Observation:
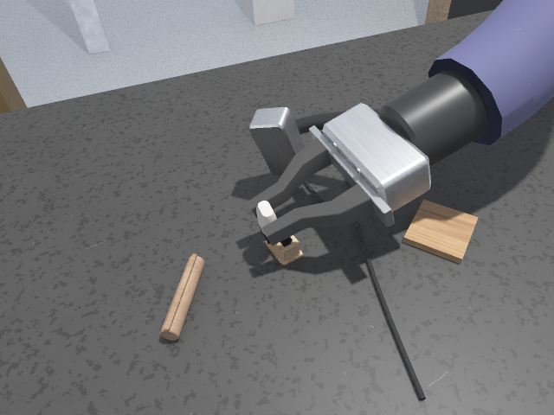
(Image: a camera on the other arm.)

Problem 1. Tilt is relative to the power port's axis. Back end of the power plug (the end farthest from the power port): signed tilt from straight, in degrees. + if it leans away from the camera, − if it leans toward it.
-9°
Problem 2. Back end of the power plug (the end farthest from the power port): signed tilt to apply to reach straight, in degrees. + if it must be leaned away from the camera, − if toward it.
9°
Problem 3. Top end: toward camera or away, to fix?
away
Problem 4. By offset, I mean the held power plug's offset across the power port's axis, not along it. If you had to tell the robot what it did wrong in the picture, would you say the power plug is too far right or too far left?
I'd say it's too far left.
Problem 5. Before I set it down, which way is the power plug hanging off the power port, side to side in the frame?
Left
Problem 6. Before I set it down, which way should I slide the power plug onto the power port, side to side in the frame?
Right
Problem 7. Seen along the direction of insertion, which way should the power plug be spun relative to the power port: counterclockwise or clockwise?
It should be spun counterclockwise.
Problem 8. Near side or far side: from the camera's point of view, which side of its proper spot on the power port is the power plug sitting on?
Far side
